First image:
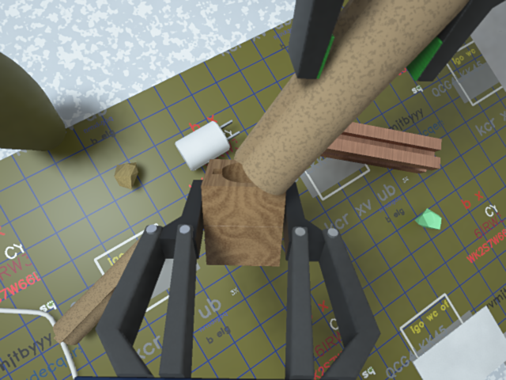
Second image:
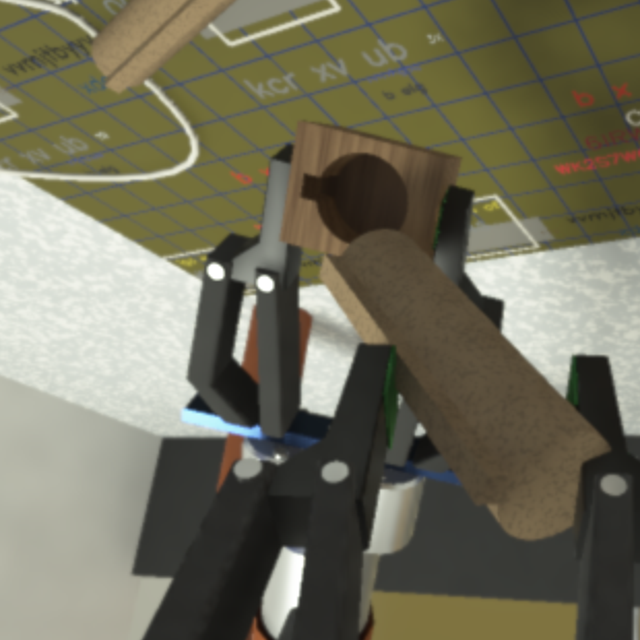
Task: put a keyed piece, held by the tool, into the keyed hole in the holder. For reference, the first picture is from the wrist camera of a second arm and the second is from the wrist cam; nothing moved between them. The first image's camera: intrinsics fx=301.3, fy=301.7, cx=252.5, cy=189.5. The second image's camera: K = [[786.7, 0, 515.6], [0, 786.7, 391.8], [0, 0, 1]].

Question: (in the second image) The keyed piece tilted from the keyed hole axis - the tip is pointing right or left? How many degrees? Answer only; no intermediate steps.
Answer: 29 deg left
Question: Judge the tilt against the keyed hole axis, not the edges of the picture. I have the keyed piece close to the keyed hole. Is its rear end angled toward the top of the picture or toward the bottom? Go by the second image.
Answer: Bottom
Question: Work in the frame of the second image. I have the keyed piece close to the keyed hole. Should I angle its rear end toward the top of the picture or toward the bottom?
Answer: Top
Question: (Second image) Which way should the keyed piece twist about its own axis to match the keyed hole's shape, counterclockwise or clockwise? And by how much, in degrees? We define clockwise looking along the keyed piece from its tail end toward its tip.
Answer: 3 deg counterclockwise
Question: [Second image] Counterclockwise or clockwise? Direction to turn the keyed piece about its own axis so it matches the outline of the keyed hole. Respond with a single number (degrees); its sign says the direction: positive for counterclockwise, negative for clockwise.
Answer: 3
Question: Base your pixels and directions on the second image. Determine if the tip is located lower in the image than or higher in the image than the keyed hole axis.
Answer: Lower
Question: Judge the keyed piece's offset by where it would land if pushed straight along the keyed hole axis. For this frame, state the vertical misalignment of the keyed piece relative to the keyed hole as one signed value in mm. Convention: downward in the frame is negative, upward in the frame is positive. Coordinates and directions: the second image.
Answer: -18.8 mm
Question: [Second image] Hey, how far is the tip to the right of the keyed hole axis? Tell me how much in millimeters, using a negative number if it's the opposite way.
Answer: 5.3
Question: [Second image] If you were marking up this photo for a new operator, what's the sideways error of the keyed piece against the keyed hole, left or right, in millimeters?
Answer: Right, 5.3 mm
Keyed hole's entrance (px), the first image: [244, 172]
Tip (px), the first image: [264, 174]
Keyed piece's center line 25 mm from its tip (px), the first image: [298, 134]
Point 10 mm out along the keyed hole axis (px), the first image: [244, 154]
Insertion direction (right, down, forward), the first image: [-0.02, 0.88, 0.48]
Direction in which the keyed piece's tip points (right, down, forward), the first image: [-0.55, 0.63, 0.54]
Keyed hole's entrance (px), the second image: [362, 200]
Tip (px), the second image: [380, 273]
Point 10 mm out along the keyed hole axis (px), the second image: [354, 202]
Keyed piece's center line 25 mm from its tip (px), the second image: [415, 315]
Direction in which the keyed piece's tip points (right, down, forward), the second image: [-0.47, -0.53, 0.71]
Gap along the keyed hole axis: 7.1 mm
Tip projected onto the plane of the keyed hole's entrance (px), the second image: [384, 269]
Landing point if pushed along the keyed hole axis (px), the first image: [264, 187]
